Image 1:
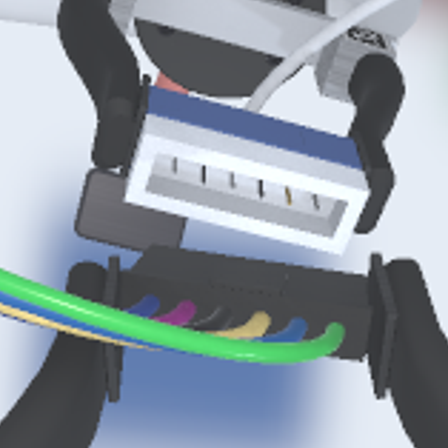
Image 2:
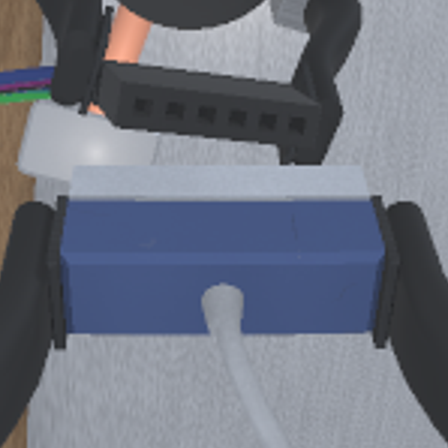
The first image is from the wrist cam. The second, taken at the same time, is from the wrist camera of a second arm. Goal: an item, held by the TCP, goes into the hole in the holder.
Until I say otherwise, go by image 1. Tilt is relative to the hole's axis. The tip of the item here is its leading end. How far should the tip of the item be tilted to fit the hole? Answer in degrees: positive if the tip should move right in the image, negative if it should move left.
-8°
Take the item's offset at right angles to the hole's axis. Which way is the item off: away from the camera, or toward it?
away
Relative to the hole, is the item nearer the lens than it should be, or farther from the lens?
Farther
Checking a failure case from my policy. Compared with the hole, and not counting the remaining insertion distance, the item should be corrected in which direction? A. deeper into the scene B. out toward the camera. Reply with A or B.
B
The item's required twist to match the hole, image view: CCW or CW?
CW
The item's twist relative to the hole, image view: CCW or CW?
CCW
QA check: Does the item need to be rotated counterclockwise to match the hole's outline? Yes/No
No
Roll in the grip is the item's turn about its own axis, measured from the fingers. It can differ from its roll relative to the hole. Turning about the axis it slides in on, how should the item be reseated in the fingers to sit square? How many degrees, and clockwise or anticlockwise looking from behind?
6 degrees anticlockwise
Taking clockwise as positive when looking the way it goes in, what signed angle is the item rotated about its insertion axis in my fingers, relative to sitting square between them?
6°
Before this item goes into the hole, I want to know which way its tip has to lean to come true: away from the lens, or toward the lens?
Toward the lens
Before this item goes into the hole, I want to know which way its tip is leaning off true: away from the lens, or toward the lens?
Away from the lens
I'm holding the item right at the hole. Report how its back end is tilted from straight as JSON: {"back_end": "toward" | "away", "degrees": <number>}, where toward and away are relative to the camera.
{"back_end": "toward", "degrees": 19}
